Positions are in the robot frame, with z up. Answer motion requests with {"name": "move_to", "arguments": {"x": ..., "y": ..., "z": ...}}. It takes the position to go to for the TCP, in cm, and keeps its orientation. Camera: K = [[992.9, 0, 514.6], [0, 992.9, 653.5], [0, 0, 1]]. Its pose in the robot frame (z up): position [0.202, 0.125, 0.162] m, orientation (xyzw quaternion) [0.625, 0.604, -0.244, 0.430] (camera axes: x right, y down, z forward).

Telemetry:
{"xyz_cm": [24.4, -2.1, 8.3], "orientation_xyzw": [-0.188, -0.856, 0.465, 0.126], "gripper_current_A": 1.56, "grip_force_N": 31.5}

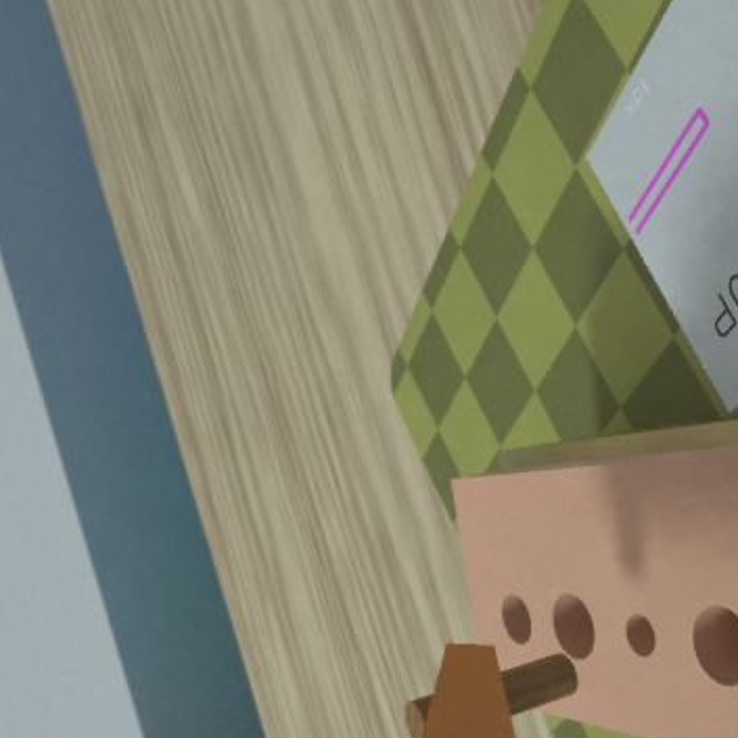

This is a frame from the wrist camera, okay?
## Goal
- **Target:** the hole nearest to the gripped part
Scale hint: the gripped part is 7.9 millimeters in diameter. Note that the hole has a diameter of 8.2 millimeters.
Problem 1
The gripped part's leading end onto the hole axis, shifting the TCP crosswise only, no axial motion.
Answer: {"name": "move_to", "arguments": {"x": 24.1, "y": -1.9, "z": 8.3}}
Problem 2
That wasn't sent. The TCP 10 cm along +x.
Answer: {"name": "move_to", "arguments": {"x": 34.4, "y": -2.1, "z": 8.3}}
